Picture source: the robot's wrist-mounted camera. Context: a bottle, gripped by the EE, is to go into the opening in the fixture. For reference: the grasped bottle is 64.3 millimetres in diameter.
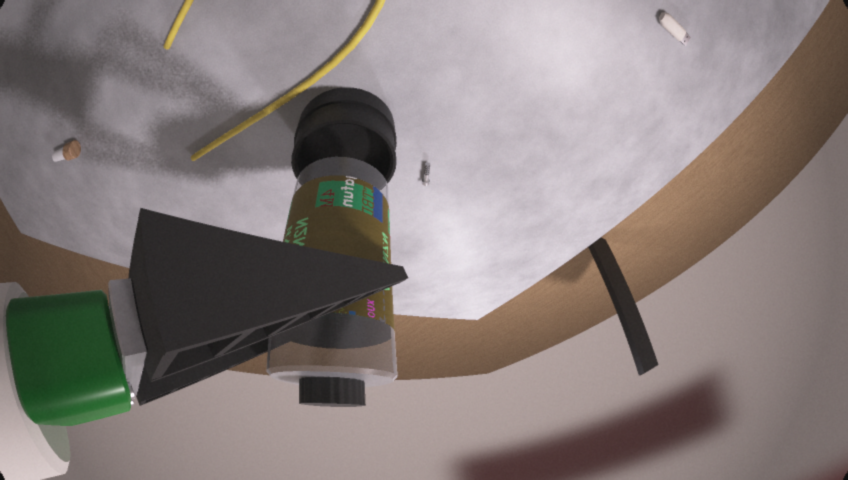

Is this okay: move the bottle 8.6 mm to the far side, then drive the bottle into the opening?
No. That move goes the wrong way. Swing the bottle's rear end 3° right, pivoting on its leading end. Shift the bottle 8.6 mm to the near side. Then push it straight in.
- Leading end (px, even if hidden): (342, 190)
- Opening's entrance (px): (343, 165)
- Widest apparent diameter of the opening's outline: 93 px
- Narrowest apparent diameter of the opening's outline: 72 px
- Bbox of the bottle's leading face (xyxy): [299, 157, 385, 218]
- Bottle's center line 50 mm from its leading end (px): (336, 253)
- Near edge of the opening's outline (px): (346, 125)
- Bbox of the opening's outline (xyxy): [297, 125, 390, 197]
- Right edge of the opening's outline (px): (390, 167)
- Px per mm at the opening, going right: 1.4
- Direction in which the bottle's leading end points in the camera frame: [-0.09, -0.83, 0.56]
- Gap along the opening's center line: 17.0 mm
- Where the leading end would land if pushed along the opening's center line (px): (342, 174)
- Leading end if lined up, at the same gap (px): (342, 181)
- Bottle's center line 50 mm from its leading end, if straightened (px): (340, 251)
